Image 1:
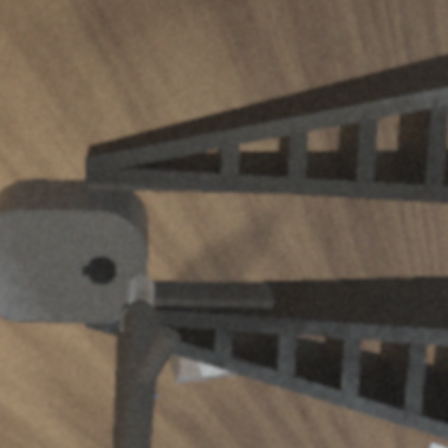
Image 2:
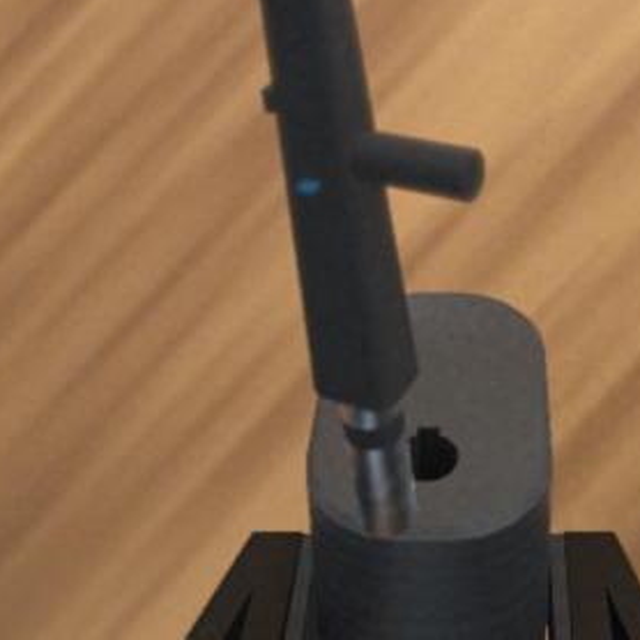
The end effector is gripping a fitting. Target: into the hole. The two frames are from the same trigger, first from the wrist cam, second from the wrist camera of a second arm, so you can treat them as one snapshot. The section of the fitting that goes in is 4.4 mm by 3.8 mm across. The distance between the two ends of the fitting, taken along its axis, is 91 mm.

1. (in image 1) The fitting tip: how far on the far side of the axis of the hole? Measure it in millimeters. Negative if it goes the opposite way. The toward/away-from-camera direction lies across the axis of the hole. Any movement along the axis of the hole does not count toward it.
2
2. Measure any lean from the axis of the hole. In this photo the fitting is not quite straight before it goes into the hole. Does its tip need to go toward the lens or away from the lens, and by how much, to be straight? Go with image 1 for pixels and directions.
Away from the lens, 5.1°
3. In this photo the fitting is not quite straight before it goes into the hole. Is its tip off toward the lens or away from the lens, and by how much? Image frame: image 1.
Toward the lens, 5.1°
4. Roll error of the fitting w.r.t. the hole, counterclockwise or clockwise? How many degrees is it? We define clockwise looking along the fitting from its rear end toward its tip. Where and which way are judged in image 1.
26.3° clockwise
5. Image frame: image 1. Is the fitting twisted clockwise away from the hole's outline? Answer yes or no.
Yes
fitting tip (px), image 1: [141, 287]
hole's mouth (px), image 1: [101, 270]
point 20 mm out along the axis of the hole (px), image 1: [91, 329]
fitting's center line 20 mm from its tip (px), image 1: [136, 361]
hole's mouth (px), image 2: [426, 456]
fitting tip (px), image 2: [388, 515]
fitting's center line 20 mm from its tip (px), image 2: [346, 254]
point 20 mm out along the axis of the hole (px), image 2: [420, 210]
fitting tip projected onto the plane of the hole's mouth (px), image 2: [389, 524]
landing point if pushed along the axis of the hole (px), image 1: [141, 285]
